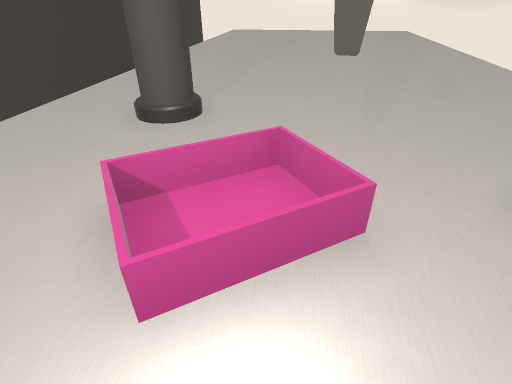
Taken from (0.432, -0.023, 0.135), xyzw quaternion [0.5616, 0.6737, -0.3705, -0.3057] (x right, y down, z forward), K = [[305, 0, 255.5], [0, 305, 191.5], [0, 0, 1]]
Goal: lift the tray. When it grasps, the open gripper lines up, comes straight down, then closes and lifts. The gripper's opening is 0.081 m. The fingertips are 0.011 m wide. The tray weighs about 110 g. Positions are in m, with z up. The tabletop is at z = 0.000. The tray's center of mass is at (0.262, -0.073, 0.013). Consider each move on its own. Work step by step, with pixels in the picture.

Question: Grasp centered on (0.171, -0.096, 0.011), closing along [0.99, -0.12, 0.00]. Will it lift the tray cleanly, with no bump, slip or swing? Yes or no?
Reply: Open fingertips: (214, 168) and (245, 134)
Their height above the table: 0.011 m
Way in: a finger hits the tray at (216, 140).
Answer: No

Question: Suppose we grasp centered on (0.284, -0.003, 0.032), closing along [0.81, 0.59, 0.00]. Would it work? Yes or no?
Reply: Open fingertips: (299, 177) and (392, 254)
Their height above the table: 0.032 m
Way in: clear.
The fingers overlap it by 0.006 m from their tips.
Width at the pads: 0.003 m
Once gripped, the pads press on it head-on.
Weight: about 110 g
Center of mass: (230, 203), 0.069 m horizontally from the middle of where it's gripped
The pads can hold that.
Answer: Yes

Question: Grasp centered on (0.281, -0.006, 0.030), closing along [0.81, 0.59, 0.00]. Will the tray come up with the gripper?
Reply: Open fingertips: (295, 178) and (383, 253)
Their height above the table: 0.030 m
Way in: clear.
The fingers overlap it by 0.009 m from their tips.
Width at the pads: 0.003 m
Once gripped, the pads press on it head-on.
Weight: about 110 g
Center of mass: (230, 203), 0.069 m horizontally from the middle of where it's gripped
The pads can hold that.
Answer: Yes.
